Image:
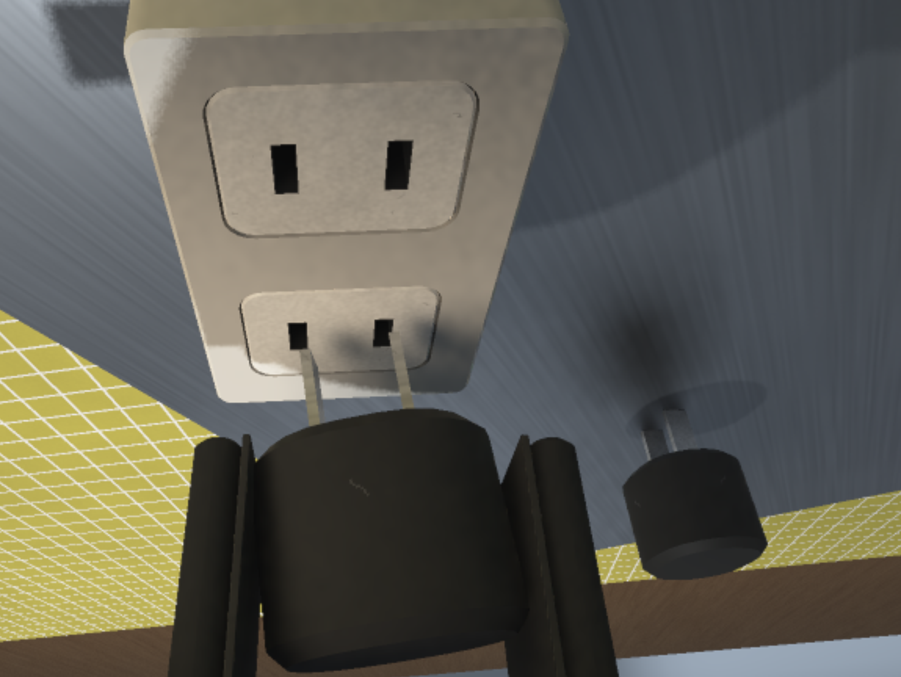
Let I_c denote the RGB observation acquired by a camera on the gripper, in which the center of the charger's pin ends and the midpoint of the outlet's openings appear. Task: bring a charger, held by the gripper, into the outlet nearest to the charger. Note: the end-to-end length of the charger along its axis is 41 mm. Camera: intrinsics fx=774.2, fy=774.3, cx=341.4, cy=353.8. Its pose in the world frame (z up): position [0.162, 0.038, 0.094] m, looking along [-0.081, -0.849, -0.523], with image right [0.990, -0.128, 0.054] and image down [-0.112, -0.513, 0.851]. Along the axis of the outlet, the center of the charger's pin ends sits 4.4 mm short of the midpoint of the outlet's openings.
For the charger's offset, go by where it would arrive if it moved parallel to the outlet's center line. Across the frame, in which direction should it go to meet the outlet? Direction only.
left

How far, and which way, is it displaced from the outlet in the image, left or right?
1 mm right

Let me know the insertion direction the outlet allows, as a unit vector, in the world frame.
[0.00, 0.00, -1.00]

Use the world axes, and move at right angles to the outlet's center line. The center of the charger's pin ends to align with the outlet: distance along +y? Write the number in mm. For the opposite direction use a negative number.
-3

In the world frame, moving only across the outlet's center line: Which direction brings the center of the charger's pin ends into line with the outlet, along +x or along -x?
-x

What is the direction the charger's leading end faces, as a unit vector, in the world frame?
[-0.07, 0.09, -0.99]

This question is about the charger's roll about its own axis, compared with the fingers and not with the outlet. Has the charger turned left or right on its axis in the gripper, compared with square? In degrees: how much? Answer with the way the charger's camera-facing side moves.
left, 9°

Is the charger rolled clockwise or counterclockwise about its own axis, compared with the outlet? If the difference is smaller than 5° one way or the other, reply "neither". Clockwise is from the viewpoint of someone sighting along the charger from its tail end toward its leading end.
counterclockwise

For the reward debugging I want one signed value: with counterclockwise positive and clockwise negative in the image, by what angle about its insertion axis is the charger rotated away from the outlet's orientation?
9°

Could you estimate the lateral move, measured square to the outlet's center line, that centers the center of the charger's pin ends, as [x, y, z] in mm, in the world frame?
[-1.8, -2.9, 0.0]

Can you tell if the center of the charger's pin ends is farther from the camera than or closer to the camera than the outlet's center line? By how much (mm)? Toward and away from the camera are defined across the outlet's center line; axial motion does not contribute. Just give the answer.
closer, 3 mm

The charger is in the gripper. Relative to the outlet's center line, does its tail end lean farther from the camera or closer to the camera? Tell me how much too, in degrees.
farther, 5°

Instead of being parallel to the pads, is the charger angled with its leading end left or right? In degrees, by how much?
left, 8°

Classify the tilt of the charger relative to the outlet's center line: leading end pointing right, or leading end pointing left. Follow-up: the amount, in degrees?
left, 5°

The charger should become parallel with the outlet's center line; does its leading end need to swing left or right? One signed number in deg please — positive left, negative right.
-5
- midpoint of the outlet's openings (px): (340, 335)
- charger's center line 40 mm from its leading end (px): (399, 641)
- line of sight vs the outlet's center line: 57°
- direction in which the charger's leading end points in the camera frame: [-0.14, -0.88, 0.45]
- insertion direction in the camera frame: [-0.05, -0.85, 0.52]
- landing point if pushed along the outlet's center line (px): (350, 323)
